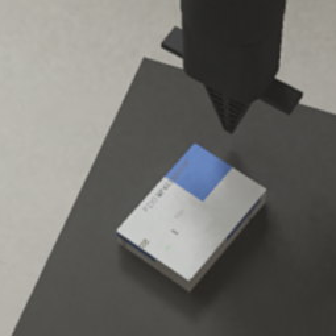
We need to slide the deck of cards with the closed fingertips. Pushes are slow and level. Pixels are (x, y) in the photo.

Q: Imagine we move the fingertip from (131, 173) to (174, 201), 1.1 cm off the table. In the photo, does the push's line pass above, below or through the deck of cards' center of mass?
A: Through it

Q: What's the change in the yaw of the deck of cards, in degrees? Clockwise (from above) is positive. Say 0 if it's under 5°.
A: 0
